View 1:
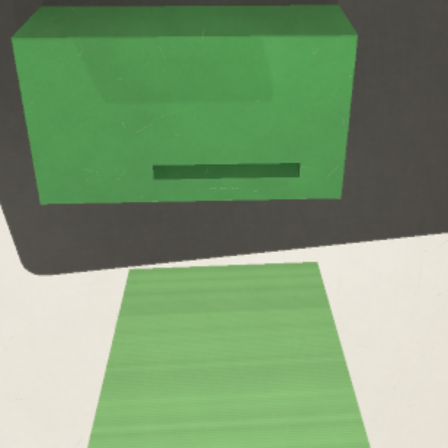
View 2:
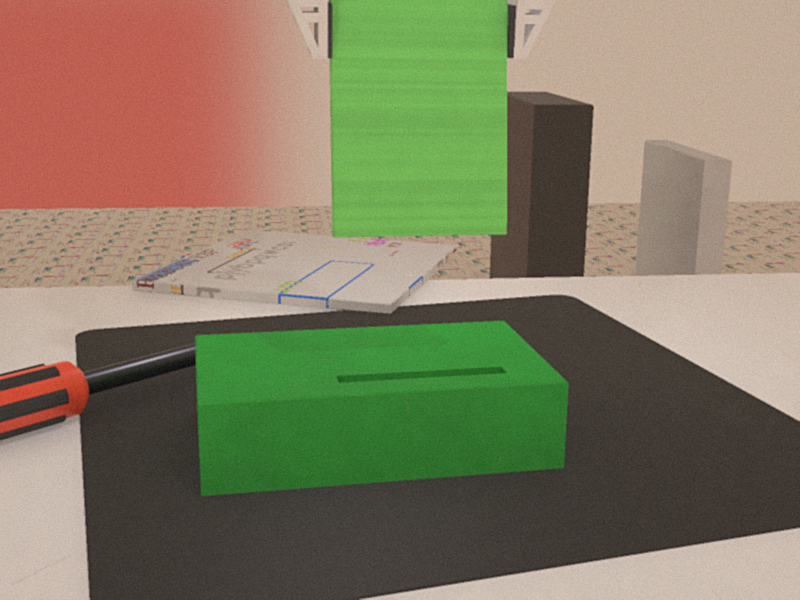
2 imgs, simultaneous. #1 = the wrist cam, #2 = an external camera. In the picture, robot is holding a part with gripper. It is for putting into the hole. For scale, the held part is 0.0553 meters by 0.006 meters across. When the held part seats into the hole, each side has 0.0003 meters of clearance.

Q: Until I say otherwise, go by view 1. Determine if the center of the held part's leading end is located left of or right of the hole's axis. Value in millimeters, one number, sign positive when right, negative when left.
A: -1.3
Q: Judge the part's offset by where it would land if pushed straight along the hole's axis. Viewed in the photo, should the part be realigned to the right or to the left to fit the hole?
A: Right
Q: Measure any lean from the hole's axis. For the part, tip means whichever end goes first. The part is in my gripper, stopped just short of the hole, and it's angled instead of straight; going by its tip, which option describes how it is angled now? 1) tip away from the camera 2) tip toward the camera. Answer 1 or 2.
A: 1
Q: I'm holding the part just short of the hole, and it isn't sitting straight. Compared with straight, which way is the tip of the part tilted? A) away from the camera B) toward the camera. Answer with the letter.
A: A
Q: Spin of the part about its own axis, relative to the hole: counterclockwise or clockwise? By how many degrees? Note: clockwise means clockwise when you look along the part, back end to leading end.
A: 0°
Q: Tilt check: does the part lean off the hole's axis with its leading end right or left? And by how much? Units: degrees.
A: left, 1°
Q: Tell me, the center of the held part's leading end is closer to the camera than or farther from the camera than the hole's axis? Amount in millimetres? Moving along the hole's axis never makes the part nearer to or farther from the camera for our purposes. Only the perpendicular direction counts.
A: closer, 0.4 mm
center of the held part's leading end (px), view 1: (224, 273)
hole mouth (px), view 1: (226, 171)
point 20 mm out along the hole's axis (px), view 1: (227, 209)
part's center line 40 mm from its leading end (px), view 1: (227, 405)
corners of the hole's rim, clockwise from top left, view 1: (152, 165), (300, 162), (299, 177), (153, 179)
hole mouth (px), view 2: (422, 374)
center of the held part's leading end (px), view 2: (420, 235)
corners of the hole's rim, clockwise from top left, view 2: (335, 375), (501, 366), (507, 373), (338, 382)
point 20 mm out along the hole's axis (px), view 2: (423, 315)
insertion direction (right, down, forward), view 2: [-0.01, 0.97, 0.26]
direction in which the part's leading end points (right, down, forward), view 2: [0.01, 0.99, 0.11]
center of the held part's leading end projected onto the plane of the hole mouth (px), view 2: (417, 374)
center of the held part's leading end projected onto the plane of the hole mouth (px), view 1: (223, 170)
